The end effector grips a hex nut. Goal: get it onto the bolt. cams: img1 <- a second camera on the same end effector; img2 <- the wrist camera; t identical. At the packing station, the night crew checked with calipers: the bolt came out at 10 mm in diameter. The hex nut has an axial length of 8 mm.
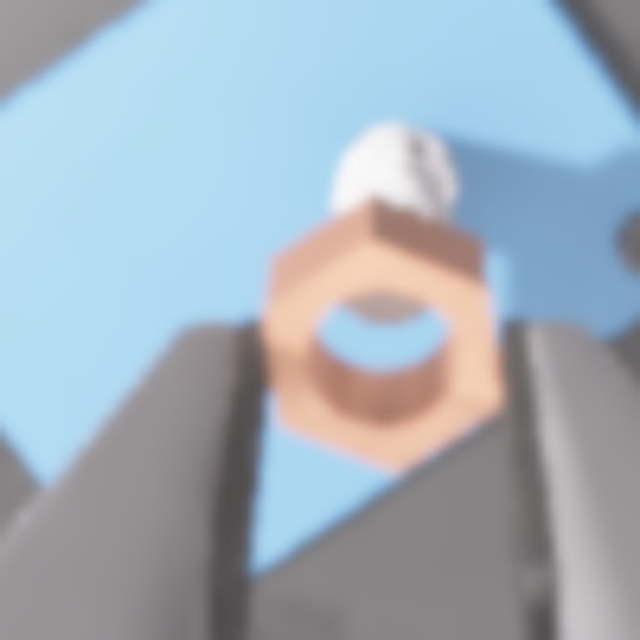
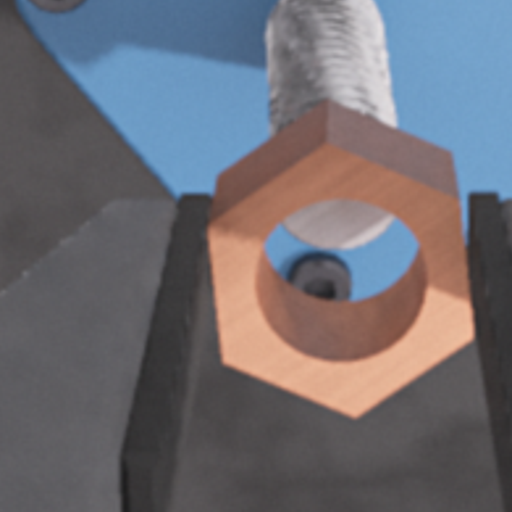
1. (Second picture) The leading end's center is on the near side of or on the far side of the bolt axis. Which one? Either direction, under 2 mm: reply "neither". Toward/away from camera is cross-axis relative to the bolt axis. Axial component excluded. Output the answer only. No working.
neither

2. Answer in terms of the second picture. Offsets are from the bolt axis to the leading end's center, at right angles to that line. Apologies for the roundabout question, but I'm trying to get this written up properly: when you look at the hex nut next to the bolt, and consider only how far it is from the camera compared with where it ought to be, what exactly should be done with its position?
Move it farther from the camera

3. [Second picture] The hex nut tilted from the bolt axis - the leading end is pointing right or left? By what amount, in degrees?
2° right

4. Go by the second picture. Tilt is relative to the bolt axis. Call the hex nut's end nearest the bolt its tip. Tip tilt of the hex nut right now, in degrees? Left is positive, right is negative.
-2°

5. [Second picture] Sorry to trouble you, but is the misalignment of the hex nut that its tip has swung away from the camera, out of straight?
Yes
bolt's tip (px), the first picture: (386, 267)
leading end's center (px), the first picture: (382, 302)
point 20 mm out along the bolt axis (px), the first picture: (374, 357)
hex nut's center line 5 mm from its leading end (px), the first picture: (382, 335)
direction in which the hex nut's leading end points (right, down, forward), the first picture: [0.00, -0.25, 0.97]
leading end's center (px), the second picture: (341, 225)
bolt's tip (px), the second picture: (337, 193)
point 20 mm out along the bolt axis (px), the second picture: (350, 373)
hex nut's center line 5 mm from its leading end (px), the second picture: (341, 257)
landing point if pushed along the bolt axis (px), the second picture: (337, 182)
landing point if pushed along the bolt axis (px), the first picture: (385, 279)
